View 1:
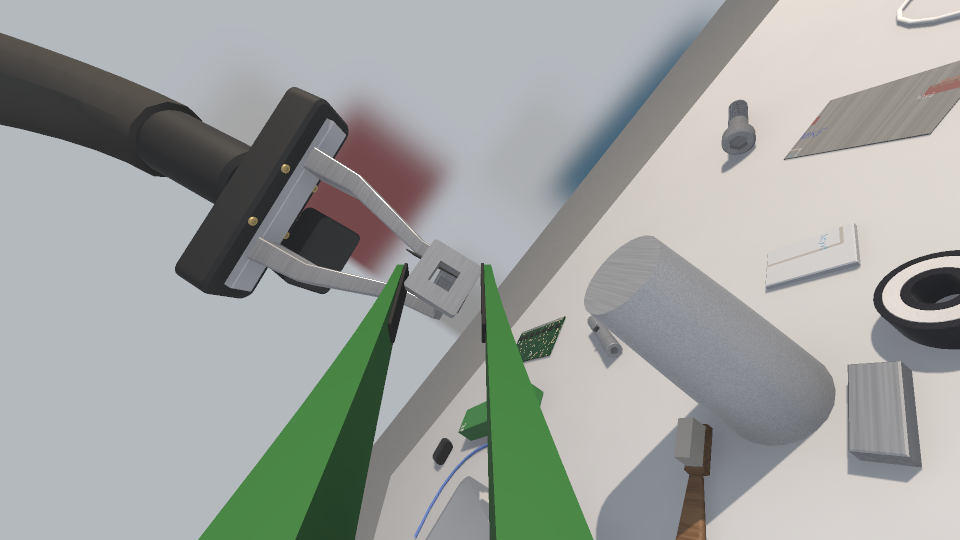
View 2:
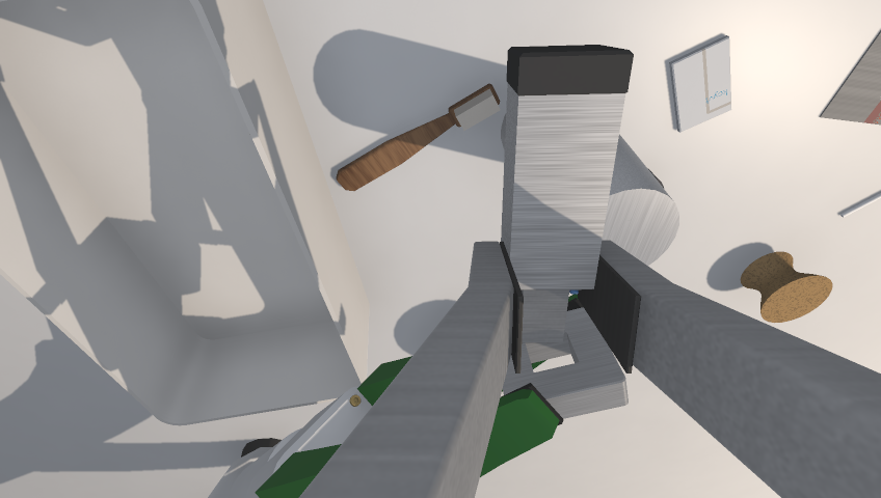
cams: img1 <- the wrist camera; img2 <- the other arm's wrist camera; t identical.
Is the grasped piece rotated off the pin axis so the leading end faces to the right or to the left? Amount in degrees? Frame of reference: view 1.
9 degrees left
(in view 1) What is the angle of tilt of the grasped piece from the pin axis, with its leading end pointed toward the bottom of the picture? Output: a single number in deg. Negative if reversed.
12
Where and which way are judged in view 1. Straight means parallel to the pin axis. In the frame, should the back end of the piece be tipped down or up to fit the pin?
down
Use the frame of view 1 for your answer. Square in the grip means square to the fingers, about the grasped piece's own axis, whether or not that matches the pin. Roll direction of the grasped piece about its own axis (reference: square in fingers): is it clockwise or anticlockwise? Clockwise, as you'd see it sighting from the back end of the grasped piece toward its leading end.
Clockwise
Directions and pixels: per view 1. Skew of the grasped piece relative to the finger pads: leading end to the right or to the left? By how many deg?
9 degrees left
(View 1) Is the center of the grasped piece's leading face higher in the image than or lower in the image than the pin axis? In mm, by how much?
3.8 mm higher
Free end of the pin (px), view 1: [444, 289]
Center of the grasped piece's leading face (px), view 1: [443, 280]
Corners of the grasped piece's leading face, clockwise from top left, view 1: [434, 244], [481, 273], [452, 319], [403, 289]
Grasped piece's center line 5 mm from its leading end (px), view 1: [444, 277]
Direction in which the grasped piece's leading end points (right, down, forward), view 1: [-0.16, 0.32, 0.94]
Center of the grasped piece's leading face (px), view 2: [550, 351]
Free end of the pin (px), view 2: [537, 332]
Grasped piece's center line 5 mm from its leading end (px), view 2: [554, 366]
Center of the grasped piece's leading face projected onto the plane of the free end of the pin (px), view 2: [552, 337]
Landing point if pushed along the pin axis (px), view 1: [443, 281]
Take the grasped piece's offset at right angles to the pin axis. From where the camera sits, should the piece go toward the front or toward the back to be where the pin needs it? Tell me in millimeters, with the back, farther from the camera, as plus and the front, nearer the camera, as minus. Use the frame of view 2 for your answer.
+1.1 mm
